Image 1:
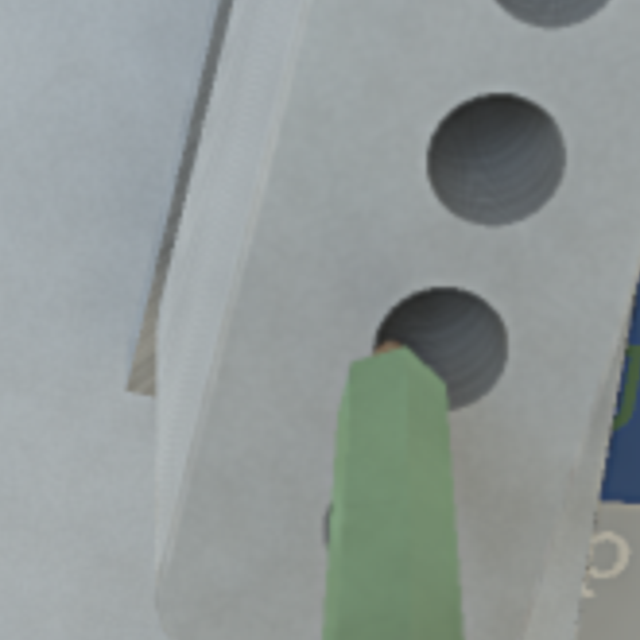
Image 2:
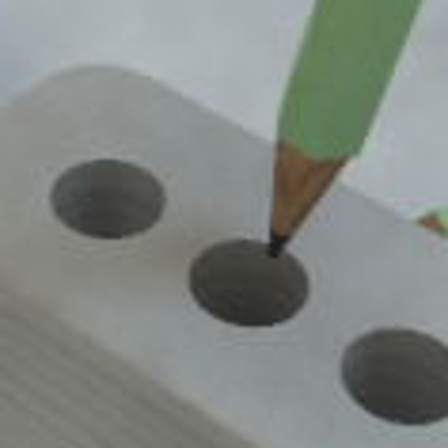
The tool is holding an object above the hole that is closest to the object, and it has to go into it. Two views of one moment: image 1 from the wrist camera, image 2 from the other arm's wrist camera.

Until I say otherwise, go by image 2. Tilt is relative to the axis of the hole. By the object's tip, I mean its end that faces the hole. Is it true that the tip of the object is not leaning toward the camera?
No
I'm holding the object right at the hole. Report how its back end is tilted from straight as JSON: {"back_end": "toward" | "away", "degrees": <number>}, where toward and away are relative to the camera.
{"back_end": "away", "degrees": 3}
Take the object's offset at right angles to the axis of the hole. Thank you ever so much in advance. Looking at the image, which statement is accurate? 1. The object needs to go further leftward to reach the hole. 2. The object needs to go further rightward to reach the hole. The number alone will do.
1
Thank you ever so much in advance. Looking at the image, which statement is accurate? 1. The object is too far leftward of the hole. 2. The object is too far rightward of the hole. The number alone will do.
2
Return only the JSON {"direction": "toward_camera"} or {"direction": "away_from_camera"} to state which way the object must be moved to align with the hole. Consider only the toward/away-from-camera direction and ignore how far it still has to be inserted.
{"direction": "toward_camera"}
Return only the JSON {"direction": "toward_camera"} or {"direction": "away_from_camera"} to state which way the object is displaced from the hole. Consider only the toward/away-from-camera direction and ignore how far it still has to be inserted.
{"direction": "away_from_camera"}
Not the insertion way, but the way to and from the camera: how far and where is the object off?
3.9 mm too far from the camera
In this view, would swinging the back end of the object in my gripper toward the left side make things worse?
No
